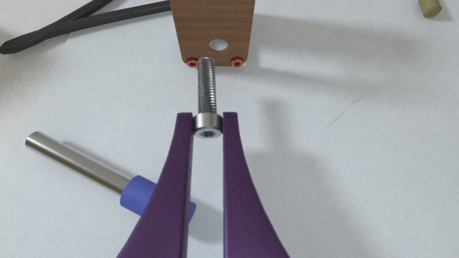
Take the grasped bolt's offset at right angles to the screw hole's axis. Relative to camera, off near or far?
Near
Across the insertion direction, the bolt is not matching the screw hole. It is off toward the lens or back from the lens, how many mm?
Toward the lens, 6.2 mm.
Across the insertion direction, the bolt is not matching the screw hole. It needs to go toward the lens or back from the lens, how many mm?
Back from the lens, 6.2 mm.
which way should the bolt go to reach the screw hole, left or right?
right
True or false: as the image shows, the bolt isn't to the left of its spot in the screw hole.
False
